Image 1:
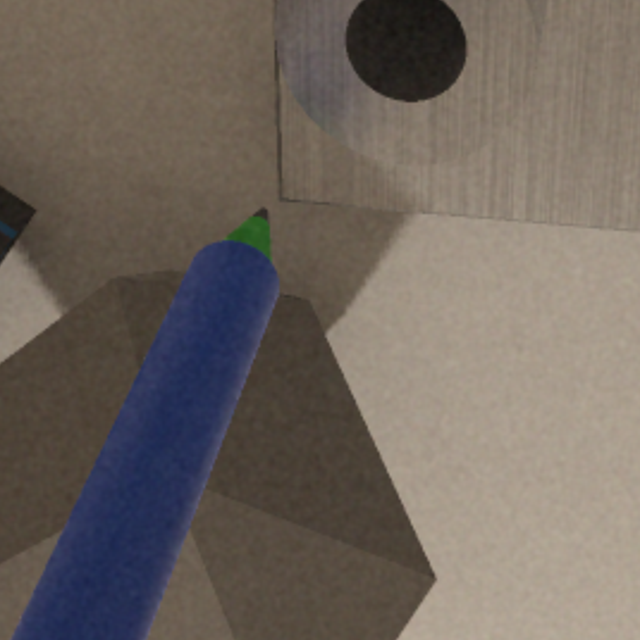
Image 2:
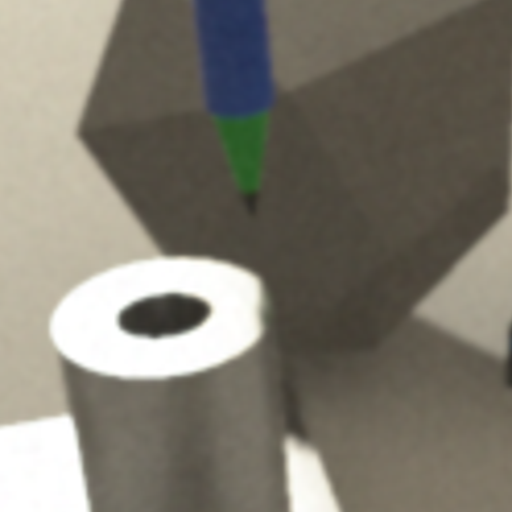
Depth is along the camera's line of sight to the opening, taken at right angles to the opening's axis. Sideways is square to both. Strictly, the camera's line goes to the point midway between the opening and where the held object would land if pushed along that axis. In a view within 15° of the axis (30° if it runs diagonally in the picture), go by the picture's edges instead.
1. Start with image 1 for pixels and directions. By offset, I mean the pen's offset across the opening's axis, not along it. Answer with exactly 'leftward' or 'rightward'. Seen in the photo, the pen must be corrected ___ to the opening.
rightward
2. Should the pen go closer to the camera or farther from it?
Closer
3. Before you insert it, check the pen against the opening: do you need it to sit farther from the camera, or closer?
Closer
